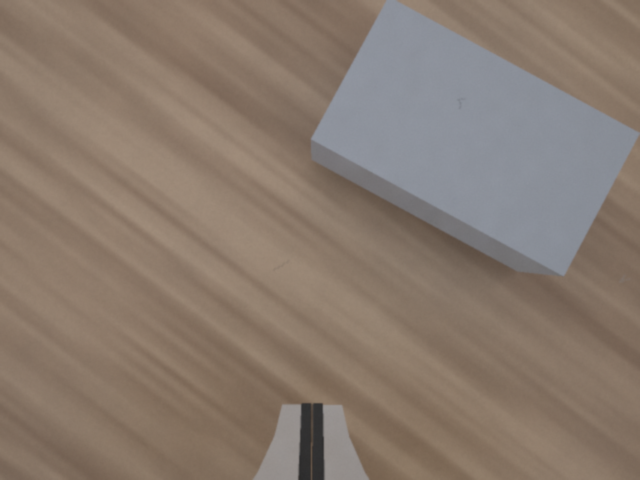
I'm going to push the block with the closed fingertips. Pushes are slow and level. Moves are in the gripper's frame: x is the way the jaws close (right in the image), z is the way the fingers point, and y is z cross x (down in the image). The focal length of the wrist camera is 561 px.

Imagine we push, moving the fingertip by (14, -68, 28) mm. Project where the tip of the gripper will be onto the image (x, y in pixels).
(388, 53)

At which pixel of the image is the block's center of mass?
(459, 147)

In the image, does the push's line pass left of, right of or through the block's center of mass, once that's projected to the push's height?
Left of it

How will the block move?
It slides, and turns clockwise by about 50° (seen from above).

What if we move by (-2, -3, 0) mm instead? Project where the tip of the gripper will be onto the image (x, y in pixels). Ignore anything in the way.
(302, 421)
